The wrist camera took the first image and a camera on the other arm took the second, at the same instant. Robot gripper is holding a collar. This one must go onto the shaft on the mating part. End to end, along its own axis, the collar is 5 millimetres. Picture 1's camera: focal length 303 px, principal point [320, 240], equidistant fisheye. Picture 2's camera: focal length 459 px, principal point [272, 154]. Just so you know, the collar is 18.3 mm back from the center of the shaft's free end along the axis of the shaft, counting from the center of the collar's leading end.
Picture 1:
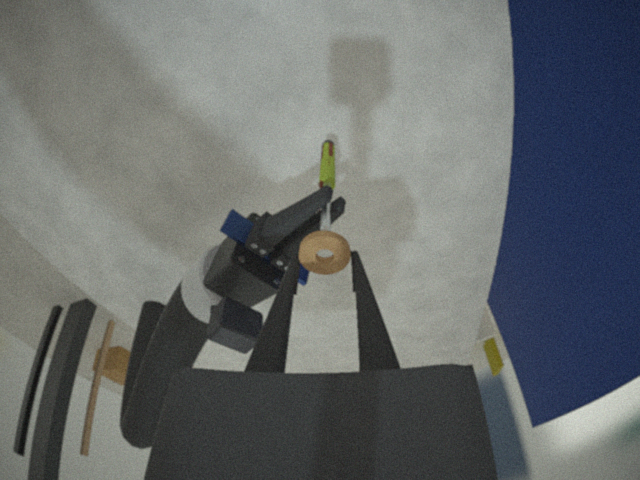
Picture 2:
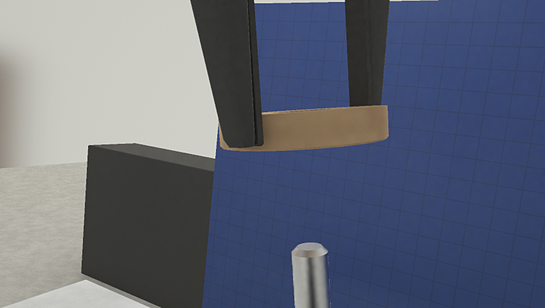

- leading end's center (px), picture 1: [325, 250]
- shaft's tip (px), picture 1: [325, 230]
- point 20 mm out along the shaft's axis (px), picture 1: [324, 252]
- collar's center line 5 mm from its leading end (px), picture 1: [324, 256]
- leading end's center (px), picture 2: [303, 141]
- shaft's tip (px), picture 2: [309, 246]
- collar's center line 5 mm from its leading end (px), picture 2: [301, 112]
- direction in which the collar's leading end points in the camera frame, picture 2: [0.07, 0.99, 0.10]
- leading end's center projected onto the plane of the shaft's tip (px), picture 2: [309, 246]
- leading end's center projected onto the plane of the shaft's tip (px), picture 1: [325, 230]

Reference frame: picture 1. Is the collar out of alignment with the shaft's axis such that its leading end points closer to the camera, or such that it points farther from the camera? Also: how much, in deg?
0°

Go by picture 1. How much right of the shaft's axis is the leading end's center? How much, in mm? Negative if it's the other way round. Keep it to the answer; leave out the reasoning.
0.1
